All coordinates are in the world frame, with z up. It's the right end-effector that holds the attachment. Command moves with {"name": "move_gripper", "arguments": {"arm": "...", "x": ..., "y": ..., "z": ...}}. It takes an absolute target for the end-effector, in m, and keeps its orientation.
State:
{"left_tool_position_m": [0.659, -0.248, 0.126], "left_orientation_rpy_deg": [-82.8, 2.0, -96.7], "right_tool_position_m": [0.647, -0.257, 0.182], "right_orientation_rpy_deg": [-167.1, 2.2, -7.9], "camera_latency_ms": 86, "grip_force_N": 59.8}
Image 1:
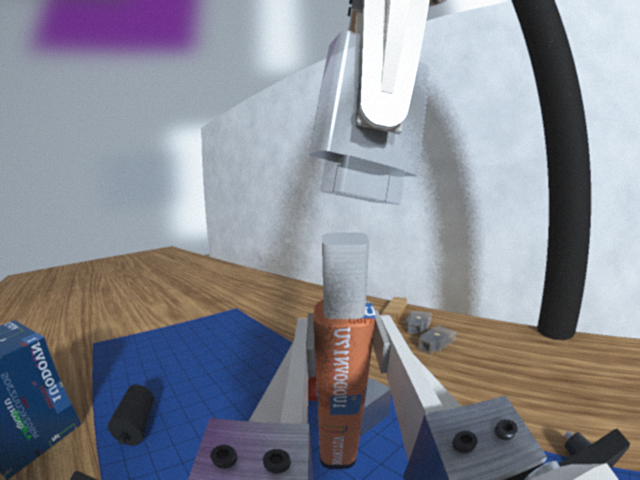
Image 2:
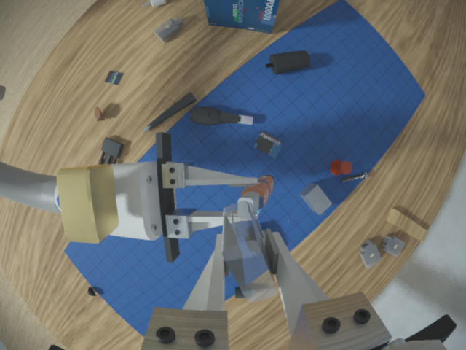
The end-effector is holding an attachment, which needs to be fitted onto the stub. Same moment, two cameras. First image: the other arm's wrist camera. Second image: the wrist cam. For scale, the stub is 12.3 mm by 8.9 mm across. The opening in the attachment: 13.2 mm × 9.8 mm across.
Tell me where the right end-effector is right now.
[0.647, -0.257, 0.182]

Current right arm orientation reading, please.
[-167.1, 2.2, -7.9]
